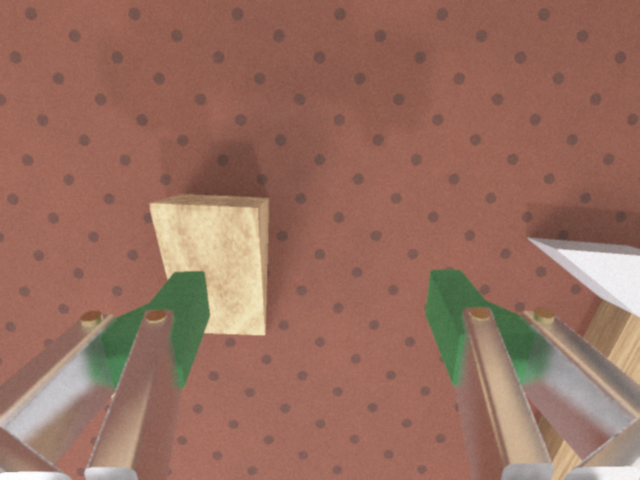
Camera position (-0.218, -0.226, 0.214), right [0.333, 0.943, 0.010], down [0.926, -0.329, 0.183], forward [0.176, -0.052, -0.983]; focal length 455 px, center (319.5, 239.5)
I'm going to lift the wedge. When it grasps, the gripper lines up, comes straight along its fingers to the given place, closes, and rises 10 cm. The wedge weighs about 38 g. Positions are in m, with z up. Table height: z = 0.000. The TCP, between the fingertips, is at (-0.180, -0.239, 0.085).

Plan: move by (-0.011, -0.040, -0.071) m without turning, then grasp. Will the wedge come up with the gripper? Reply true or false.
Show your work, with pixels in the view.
Open fingertips: (152, 252) and (297, 251)
Their height above the table: 0.014 m
Way in: clear.
The fingers overlap it by 0.015 m from their tips.
Width at the pads: 0.041 m
Once gripped, the pads press on it head-on.
Weight: about 38 g
Center of mass: (218, 252)
The pads can hold that.
Answer: true

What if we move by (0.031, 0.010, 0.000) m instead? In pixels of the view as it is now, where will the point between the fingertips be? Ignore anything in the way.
(382, 374)

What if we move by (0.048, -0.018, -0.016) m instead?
(315, 420)
